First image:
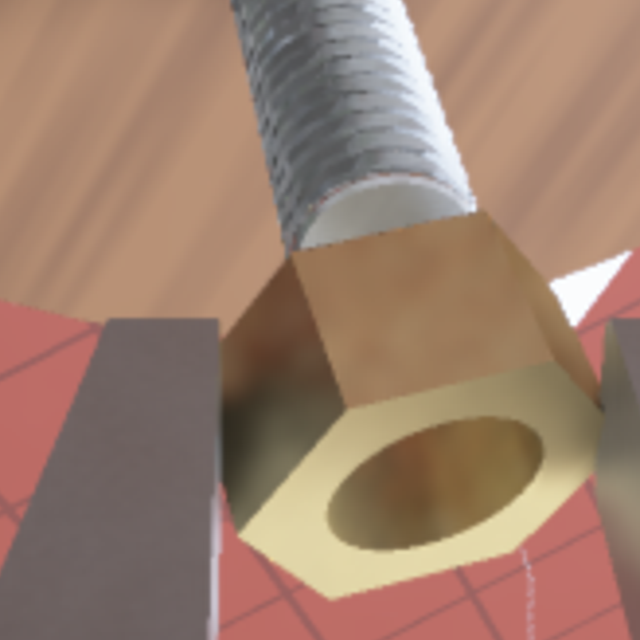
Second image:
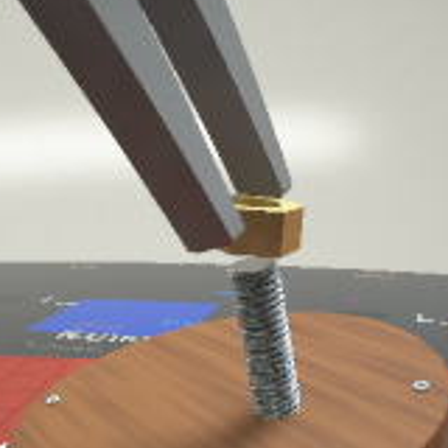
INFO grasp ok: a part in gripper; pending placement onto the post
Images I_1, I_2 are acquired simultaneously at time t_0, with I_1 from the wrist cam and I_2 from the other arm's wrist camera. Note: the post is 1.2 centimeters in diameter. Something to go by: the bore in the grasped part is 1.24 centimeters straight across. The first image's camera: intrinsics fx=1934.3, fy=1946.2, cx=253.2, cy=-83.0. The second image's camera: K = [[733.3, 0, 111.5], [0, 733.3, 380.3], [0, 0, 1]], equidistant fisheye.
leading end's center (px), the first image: (376, 331)
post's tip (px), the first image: (387, 256)
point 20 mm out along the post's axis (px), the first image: (463, 518)
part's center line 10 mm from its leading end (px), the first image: (435, 482)
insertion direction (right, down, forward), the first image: [-0.13, -0.51, 0.85]
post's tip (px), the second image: (251, 263)
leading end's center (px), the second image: (251, 246)
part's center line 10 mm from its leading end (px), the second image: (254, 203)
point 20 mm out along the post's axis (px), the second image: (234, 179)
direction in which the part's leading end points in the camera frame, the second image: [-0.02, 0.91, 0.41]
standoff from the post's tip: 4 mm
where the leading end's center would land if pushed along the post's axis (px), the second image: (255, 265)
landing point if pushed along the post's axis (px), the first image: (362, 279)
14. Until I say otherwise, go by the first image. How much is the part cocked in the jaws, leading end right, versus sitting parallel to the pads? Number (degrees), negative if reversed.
-16
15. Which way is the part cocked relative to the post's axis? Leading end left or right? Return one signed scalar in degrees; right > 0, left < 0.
-5
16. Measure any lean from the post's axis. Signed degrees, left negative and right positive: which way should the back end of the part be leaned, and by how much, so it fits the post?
-5°
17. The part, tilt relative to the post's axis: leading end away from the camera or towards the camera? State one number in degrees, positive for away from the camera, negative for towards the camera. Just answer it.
-14
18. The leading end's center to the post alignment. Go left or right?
right
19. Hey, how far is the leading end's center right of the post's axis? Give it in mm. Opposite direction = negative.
-2
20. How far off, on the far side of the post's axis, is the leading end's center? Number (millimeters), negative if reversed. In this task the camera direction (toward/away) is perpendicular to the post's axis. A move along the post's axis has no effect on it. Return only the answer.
1
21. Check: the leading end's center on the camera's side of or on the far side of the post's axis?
far side
